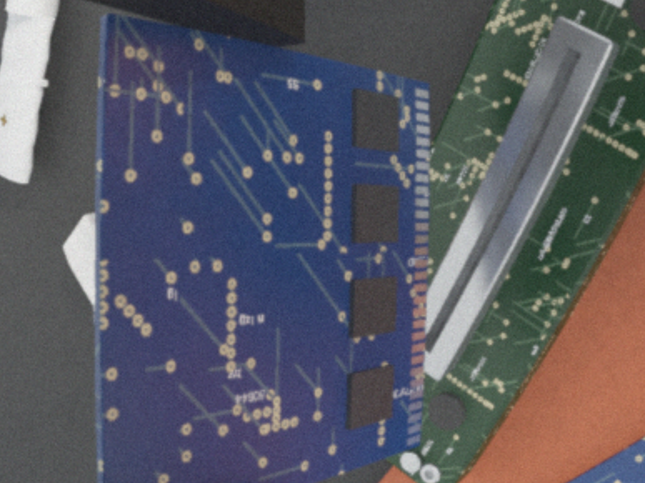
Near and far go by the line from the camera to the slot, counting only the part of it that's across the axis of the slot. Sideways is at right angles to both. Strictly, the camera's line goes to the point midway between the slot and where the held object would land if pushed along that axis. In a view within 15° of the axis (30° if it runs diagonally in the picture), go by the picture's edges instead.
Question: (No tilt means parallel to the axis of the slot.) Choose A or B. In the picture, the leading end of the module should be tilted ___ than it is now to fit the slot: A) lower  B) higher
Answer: B

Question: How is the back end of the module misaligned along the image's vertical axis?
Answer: Tilted up

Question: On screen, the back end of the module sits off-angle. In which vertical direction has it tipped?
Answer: Up

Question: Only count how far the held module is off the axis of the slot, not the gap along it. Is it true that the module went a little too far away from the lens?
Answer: Yes

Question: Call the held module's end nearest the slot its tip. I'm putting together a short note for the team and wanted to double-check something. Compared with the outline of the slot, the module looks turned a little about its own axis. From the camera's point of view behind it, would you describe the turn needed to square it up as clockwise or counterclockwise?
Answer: Clockwise

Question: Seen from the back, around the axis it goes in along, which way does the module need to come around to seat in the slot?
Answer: Clockwise

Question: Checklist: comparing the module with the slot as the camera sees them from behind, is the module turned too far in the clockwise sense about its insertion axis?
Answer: No

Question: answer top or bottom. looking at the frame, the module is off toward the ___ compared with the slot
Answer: bottom

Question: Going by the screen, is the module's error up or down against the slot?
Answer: The error is down on the screen.

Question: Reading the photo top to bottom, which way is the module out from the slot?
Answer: Toward the bottom

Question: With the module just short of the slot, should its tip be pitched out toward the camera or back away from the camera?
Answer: Back away from the camera

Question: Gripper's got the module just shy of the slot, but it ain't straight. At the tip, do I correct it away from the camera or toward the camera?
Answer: Away
